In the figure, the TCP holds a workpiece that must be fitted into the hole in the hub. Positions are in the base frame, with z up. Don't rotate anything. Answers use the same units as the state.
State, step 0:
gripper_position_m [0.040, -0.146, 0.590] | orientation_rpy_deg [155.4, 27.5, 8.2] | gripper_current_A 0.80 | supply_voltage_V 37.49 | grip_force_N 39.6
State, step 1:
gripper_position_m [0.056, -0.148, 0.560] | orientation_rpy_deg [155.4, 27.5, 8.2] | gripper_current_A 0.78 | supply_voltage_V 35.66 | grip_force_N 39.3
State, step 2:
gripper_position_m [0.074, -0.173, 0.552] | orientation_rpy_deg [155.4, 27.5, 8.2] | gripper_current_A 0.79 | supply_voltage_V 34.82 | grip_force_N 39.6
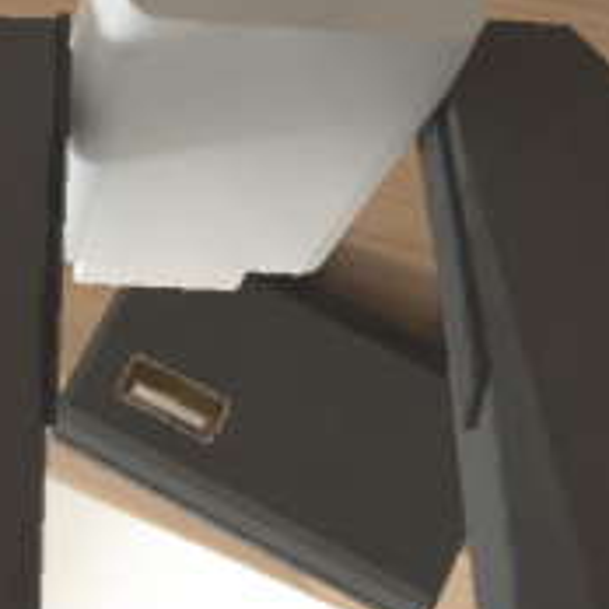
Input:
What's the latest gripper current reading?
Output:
0.79 A

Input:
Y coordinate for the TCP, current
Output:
-0.173

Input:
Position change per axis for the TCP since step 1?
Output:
[0.018, -0.025, -0.008]

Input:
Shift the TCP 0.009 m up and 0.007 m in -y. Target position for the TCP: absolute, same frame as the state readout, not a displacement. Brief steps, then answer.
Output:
Now at [0.074, -0.173, 0.552]
Move by [0.000, -0.007, 0.009]
x: 0.074 + 0.000 = 0.074
y: -0.173 - 0.007 = -0.180
z: 0.552 + 0.009 = 0.561
=> [0.074, -0.180, 0.561]
